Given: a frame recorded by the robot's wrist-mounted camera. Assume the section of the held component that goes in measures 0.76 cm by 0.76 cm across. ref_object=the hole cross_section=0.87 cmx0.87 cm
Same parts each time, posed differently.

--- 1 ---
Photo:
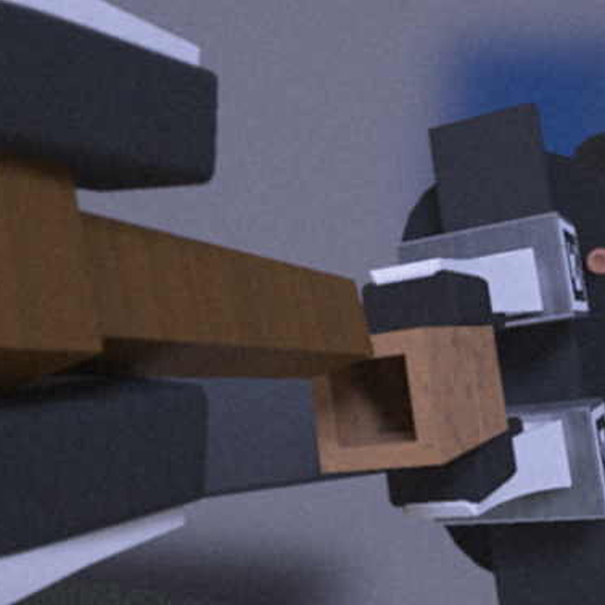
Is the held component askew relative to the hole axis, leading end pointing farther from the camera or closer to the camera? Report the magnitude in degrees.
3° closer

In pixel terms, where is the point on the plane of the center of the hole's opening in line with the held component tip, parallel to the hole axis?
x=349, y=329

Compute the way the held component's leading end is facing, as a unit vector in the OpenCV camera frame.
[0.47, 0.13, 0.87]

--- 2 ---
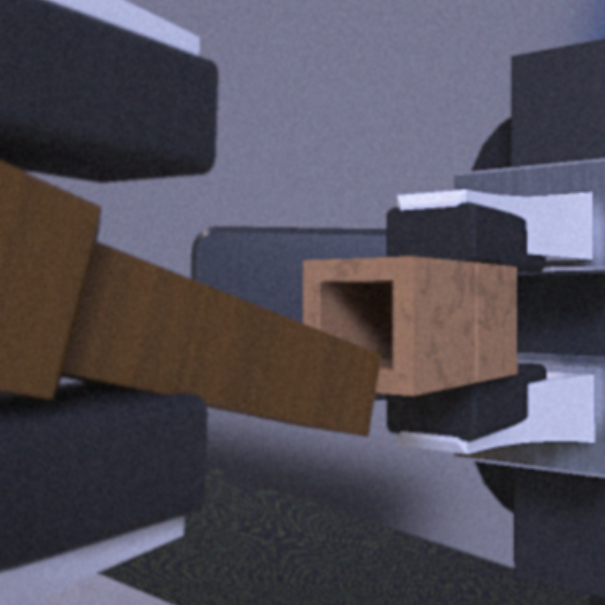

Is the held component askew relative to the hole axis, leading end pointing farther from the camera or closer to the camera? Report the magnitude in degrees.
3° farther

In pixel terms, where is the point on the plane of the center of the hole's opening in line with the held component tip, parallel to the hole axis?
x=359, y=388

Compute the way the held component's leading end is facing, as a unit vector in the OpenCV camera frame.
[0.51, 0.29, 0.81]

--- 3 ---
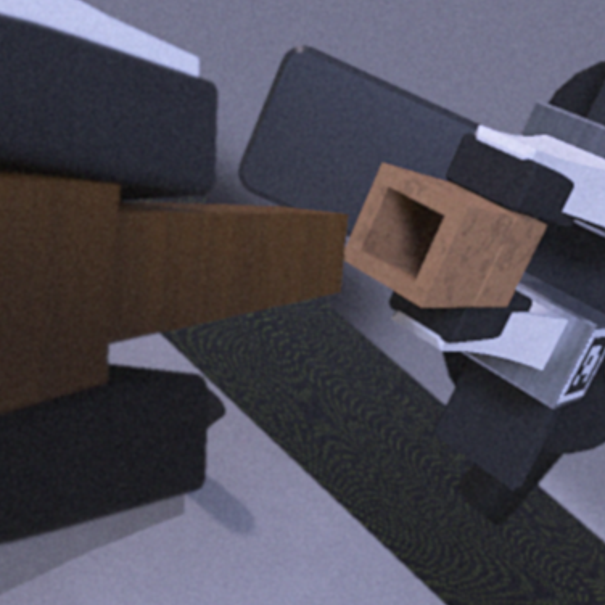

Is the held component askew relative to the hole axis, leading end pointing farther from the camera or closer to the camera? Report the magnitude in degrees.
12° farther

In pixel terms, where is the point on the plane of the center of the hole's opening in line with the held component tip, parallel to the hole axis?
x=404, y=257

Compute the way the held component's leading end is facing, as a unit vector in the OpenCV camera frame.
[0.37, -0.06, 0.93]
